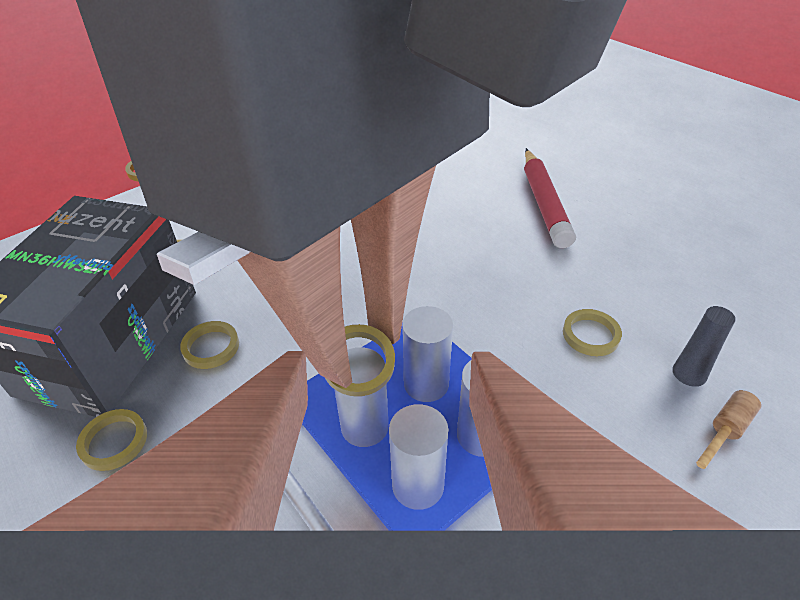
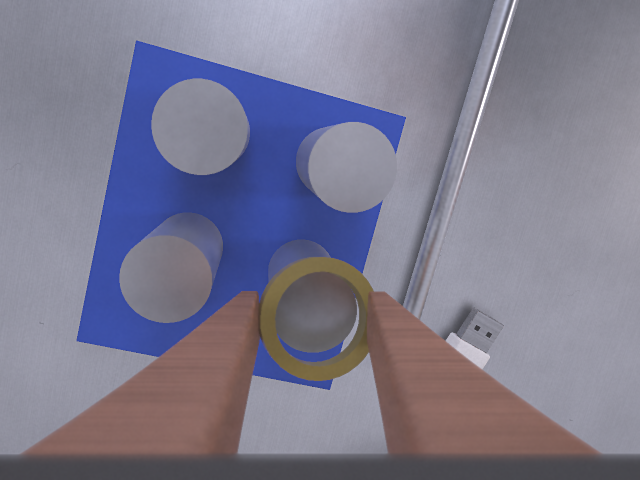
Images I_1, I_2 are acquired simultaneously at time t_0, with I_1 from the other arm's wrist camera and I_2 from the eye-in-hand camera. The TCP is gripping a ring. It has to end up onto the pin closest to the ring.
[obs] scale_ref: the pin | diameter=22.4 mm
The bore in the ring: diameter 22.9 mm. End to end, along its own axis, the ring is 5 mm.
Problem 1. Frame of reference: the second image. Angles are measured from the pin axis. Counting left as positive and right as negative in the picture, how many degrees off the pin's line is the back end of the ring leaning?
-12°

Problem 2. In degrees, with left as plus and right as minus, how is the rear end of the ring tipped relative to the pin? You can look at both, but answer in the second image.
-12°

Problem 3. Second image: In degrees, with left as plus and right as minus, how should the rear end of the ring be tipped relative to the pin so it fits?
+12°

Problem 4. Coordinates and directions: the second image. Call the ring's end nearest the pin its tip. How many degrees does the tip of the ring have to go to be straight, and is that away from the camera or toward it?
8°, toward the camera

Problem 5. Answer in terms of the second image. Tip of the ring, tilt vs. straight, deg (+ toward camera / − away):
-8°

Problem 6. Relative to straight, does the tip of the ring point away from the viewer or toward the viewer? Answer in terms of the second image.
away
